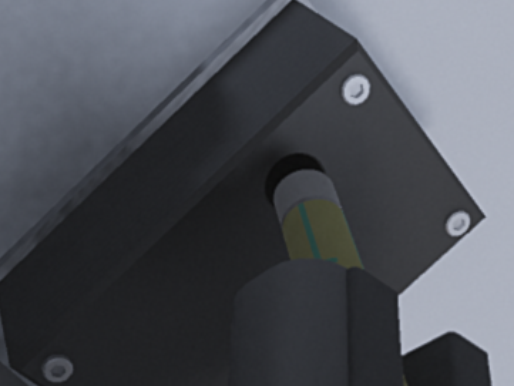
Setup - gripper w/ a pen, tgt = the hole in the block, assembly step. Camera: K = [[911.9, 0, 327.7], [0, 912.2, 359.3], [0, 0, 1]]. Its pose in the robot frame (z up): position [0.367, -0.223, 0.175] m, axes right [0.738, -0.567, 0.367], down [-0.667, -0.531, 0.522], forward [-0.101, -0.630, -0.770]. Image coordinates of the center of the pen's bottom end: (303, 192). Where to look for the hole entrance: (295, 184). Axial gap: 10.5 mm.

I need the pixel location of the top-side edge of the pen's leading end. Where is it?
(303, 171)
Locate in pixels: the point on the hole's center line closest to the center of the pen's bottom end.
(317, 208)
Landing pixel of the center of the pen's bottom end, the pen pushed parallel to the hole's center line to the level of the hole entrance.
(281, 168)
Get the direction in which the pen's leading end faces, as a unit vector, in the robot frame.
[0.25, 0.08, -0.96]
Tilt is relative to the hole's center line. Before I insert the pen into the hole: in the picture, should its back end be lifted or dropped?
Lifted
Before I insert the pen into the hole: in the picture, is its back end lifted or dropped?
Dropped
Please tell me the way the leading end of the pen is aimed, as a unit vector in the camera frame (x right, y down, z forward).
[-0.21, -0.71, 0.67]
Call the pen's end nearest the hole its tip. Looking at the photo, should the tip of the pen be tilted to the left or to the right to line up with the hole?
To the left.
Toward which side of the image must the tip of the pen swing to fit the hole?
Left
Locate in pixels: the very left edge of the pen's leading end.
(279, 193)
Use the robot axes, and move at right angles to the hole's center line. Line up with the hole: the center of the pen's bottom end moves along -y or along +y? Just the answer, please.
-y
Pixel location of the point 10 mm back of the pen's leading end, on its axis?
(315, 230)
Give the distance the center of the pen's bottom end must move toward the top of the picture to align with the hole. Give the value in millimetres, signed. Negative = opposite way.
-3
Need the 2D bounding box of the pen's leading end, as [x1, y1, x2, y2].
[278, 171, 326, 212]
